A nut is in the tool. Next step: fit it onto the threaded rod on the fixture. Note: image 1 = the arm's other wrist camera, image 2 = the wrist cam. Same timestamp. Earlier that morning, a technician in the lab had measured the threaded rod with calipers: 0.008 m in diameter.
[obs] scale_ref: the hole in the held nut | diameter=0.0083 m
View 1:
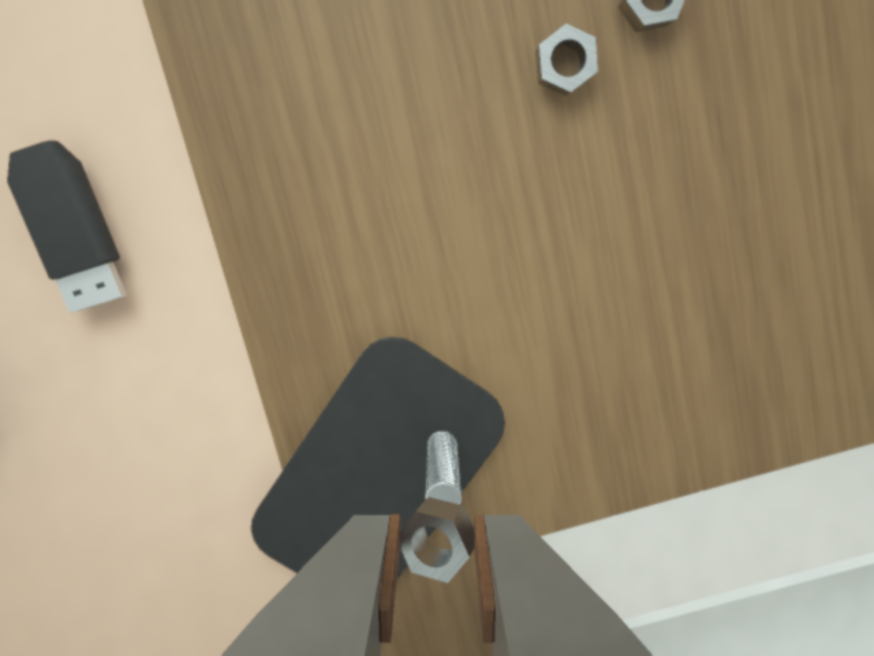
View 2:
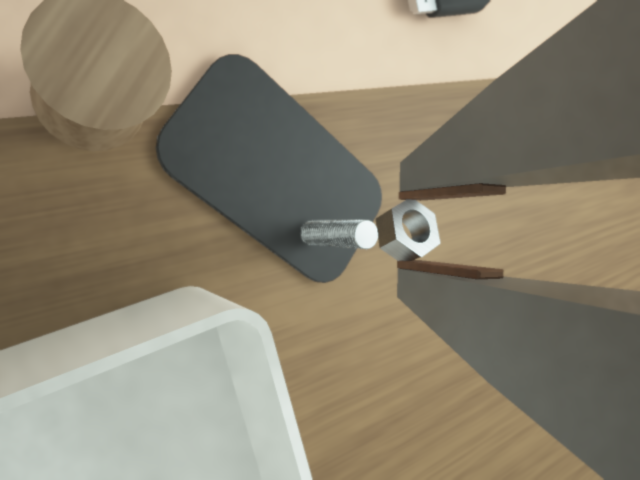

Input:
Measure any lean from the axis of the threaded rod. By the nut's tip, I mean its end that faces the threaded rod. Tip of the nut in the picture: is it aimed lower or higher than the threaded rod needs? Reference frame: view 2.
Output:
lower
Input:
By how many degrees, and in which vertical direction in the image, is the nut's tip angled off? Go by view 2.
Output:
21° down
